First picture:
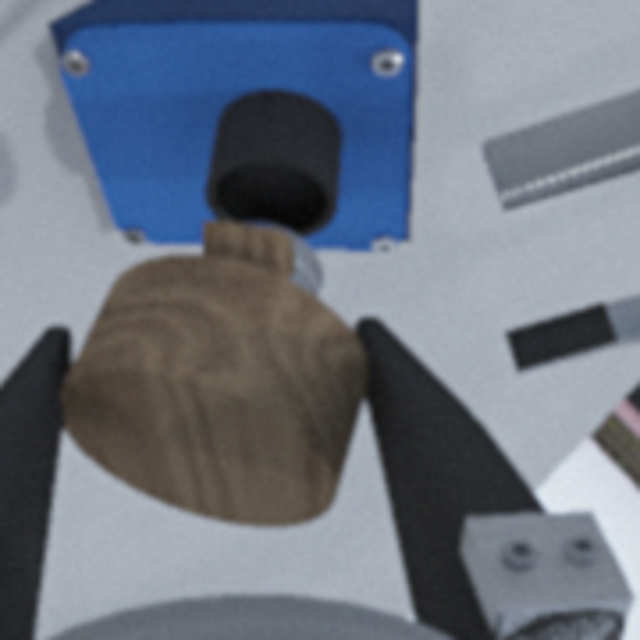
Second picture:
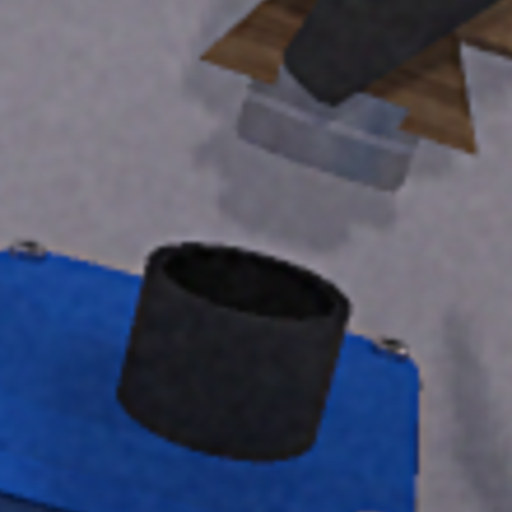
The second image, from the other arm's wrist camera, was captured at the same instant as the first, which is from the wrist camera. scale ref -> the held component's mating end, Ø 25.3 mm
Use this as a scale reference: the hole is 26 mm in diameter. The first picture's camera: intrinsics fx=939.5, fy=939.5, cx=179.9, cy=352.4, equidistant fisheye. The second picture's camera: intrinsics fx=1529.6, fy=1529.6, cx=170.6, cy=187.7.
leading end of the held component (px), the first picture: (267, 260)
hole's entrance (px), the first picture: (270, 201)
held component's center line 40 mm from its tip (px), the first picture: (208, 417)
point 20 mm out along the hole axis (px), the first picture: (261, 272)
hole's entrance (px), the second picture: (249, 282)
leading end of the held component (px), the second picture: (316, 162)
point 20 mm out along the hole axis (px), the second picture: (281, 154)
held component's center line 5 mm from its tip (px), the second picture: (328, 129)
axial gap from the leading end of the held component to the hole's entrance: 20 mm
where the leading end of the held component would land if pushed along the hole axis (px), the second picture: (282, 295)
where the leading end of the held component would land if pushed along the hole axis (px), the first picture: (277, 187)

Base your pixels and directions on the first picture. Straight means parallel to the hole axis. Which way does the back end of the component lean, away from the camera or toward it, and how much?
Toward the camera, 3 degrees.

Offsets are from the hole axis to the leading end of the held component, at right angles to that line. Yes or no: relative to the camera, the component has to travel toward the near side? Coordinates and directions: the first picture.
No

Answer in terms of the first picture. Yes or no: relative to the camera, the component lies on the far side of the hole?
No

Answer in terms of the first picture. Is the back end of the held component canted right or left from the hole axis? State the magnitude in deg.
left, 10 degrees
